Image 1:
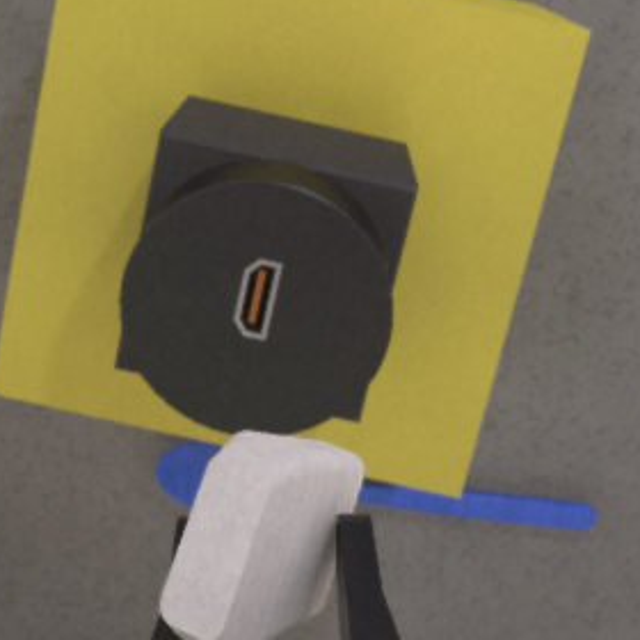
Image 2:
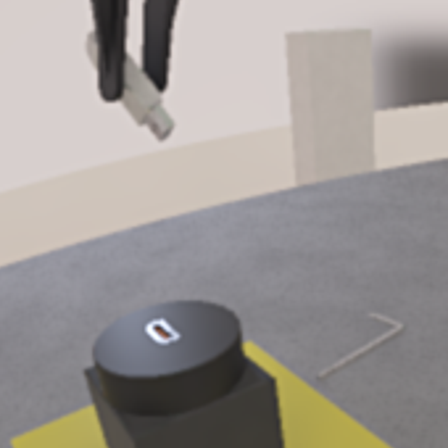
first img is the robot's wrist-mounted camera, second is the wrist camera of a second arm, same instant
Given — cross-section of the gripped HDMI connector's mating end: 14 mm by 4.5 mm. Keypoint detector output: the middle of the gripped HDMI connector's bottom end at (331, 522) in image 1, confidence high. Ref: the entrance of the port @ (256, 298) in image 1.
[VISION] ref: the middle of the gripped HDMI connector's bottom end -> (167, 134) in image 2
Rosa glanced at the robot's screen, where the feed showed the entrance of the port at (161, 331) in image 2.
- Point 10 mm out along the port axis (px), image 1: (251, 320)
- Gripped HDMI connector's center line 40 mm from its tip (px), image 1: (229, 542)
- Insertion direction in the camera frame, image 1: [0.05, -0.19, 0.98]
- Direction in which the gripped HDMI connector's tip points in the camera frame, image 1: [0.26, 0.36, 0.90]
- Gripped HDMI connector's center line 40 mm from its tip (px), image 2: (99, 46)
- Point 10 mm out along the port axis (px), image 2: (156, 307)
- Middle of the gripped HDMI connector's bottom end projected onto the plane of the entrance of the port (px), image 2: (195, 315)
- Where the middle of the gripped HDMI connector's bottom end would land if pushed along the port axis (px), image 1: (335, 302)

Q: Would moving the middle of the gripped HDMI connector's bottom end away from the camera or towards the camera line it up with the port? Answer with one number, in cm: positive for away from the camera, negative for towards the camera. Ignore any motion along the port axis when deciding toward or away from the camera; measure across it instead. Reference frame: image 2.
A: -0.8

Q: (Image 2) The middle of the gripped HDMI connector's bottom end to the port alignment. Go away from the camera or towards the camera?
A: Towards

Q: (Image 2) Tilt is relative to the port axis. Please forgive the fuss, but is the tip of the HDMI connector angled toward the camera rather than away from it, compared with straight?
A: Yes

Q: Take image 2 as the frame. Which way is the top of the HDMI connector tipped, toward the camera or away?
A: away

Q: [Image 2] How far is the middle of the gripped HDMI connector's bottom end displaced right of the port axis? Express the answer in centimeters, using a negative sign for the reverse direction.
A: 1.3

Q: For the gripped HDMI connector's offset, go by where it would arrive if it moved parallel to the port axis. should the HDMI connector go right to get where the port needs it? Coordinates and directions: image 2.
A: no

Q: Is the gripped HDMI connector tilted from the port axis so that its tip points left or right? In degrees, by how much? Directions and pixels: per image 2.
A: Right, 28°

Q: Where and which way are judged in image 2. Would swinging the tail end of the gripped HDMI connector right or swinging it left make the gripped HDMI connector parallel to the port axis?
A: Right

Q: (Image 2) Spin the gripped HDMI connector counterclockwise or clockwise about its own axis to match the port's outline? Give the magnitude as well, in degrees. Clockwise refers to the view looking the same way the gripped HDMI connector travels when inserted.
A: Counterclockwise, 3°

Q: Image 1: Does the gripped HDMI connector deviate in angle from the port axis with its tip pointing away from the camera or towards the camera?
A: Away

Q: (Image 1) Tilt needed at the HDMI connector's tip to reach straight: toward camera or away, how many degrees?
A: Toward, 31°
